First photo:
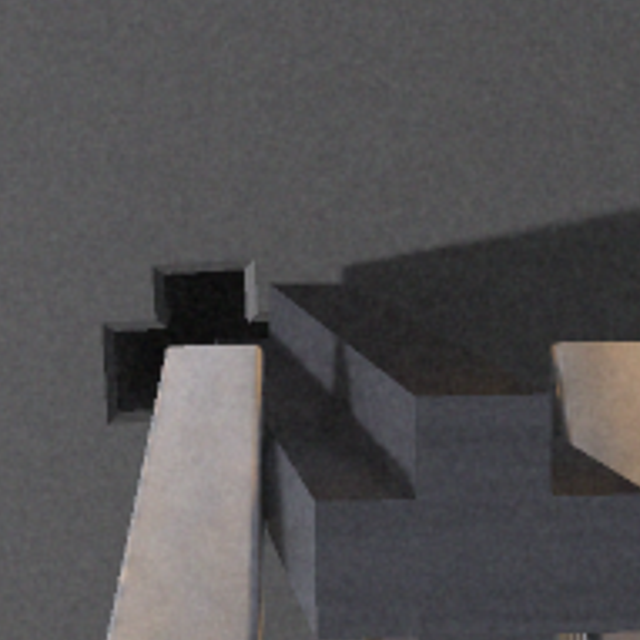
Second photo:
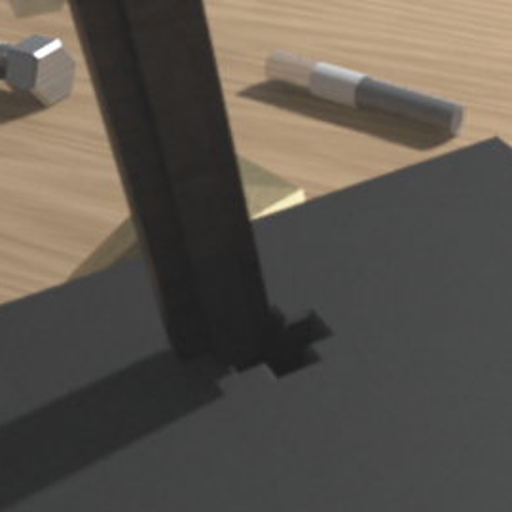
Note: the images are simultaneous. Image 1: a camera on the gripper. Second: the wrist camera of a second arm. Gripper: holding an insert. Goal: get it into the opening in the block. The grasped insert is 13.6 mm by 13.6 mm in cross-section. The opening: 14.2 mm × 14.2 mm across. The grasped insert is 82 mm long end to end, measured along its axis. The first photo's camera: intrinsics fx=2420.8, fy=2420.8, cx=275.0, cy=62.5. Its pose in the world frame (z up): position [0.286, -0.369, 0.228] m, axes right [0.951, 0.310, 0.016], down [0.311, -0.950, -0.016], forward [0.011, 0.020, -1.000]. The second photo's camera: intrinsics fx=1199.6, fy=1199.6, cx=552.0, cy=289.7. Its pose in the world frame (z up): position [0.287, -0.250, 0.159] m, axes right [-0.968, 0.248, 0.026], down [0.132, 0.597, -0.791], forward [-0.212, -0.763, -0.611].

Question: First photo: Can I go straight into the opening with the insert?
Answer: No. Tilt the insert's back end 3 deg to the left, pivoting on its tip. Roll it 3 deg anticlockwise, as seen from its back end. Shift the insert 7.3 mm to the left. Then push it straight in.

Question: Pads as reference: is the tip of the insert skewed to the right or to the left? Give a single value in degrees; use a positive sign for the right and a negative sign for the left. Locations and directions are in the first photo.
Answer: -5

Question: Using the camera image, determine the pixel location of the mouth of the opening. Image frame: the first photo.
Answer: x=209, y=366

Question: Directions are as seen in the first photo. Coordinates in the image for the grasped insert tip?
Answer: x=307, y=375

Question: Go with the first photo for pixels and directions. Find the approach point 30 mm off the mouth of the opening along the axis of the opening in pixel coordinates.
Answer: x=204, y=419

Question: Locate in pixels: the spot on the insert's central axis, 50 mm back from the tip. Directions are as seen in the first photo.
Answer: x=388, y=462

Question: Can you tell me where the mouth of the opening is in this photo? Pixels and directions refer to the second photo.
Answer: x=274, y=340

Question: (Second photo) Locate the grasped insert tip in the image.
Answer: x=221, y=334

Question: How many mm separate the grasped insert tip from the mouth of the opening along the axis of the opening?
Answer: 4.0 mm

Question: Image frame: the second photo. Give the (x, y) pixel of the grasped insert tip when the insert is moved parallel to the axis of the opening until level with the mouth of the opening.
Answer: x=225, y=356

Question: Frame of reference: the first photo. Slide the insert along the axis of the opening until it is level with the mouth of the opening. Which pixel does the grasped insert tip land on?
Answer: x=305, y=369

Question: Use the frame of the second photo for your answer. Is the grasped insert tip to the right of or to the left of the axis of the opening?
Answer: Left
